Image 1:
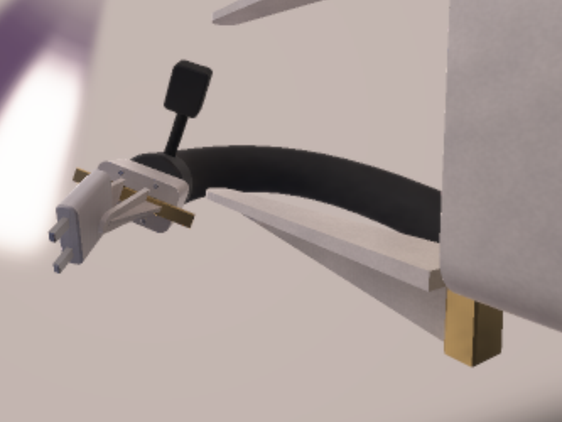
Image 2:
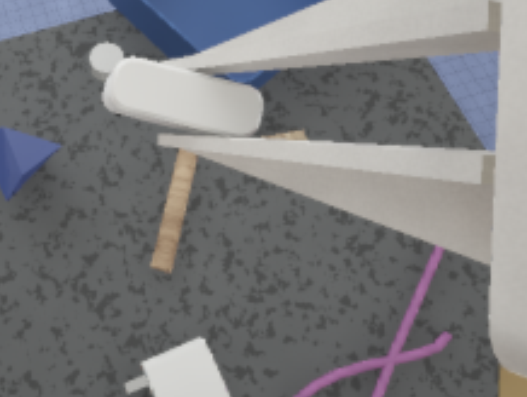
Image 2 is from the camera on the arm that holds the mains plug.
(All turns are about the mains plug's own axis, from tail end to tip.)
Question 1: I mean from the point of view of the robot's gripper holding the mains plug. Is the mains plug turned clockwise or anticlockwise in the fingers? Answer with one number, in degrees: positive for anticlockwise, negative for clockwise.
-12
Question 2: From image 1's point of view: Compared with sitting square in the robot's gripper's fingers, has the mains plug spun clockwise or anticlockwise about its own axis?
Anticlockwise
